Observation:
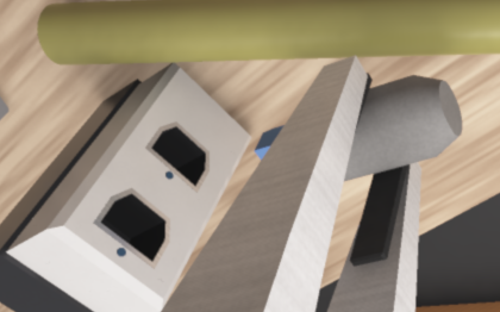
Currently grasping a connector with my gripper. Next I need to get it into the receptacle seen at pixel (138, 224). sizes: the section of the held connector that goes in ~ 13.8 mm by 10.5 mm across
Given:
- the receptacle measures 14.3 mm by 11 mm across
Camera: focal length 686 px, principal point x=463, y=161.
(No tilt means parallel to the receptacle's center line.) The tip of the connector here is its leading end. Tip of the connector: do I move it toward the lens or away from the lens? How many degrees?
Away from the lens, 5°
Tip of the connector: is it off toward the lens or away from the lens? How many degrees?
Toward the lens, 5°
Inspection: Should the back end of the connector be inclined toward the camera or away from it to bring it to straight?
The back end should be inclined 5° toward the camera.
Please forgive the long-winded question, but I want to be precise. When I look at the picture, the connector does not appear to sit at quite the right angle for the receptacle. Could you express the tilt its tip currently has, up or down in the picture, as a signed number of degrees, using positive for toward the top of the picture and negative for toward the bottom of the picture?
+9°
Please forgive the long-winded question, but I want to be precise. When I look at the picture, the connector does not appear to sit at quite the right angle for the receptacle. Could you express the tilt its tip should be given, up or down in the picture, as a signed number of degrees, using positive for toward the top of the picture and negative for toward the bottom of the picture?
-9°
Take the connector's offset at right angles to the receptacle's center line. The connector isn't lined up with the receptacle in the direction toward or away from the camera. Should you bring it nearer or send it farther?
Nearer
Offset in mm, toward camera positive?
-15.5 mm
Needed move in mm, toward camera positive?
15.5 mm
